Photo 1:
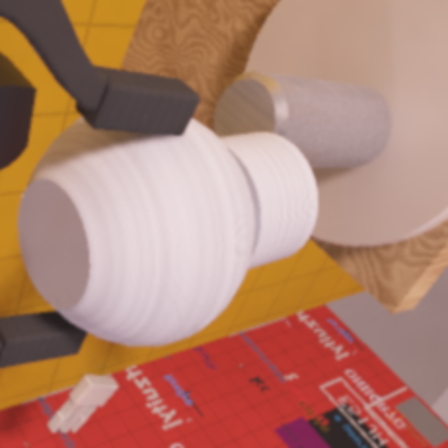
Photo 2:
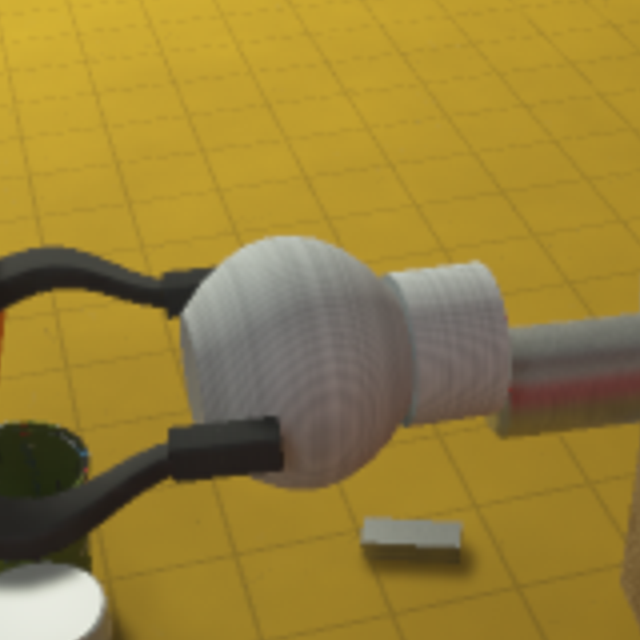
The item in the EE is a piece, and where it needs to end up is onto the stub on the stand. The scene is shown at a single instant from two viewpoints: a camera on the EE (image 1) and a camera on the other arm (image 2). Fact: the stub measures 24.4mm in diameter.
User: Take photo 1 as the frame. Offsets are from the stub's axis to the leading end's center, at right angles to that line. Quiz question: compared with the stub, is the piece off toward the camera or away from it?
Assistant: Toward it
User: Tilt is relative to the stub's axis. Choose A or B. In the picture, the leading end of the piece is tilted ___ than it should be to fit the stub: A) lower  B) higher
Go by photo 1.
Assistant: B
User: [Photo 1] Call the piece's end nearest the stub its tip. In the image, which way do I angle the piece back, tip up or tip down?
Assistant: Tip down
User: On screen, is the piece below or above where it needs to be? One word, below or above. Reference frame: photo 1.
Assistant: below
